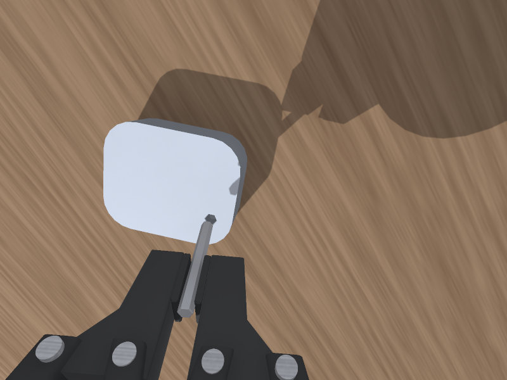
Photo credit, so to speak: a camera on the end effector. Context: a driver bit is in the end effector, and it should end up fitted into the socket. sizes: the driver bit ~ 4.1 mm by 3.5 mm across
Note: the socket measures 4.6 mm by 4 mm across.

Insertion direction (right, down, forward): [0.11, -0.31, 0.94]
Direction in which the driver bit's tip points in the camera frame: [0.01, -0.49, 0.87]
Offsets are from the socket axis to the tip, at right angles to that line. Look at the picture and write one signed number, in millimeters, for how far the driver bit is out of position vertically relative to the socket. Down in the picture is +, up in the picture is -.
-2.3 mm
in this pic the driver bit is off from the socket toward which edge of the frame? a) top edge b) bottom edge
a
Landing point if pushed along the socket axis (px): x=214, y=214
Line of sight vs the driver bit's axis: 37°
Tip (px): x=207, y=225
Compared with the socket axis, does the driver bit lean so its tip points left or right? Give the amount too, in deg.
Left, 6°
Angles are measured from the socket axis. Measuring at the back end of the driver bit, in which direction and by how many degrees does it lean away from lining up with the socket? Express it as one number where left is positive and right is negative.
-6°
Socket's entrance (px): x=210, y=219
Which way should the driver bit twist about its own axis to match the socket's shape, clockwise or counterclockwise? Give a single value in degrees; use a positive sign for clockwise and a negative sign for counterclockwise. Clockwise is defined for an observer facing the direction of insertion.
5
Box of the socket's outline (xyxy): [205, 214, 216, 224]
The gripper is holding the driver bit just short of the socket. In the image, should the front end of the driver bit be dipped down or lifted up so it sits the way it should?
down
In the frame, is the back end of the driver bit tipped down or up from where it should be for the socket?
down
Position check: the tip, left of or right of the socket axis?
Right
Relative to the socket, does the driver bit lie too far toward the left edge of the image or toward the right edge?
It lies too far toward the right edge.
